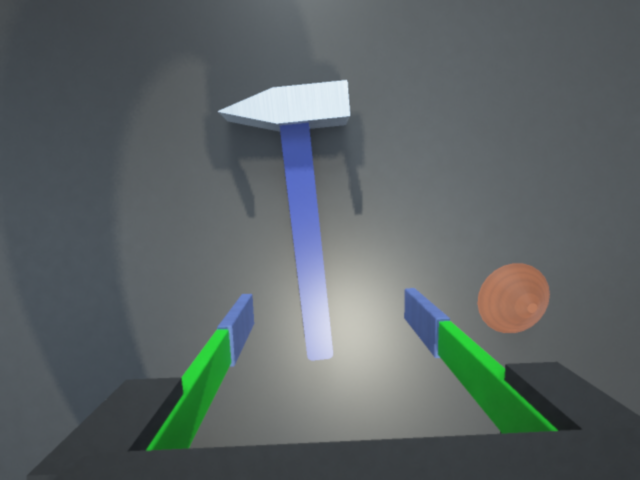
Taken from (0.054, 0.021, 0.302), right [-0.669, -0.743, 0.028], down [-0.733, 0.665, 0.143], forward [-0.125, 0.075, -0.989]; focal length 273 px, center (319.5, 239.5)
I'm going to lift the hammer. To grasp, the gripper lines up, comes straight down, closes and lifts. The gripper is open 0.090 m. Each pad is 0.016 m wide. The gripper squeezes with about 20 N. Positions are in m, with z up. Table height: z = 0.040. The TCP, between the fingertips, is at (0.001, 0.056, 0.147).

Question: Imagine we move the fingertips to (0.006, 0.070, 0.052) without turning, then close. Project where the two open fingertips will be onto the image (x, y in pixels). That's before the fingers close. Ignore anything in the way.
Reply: (260, 274) and (355, 271)

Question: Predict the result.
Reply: It swings in the fingers, since they grip too far from its center of mass.
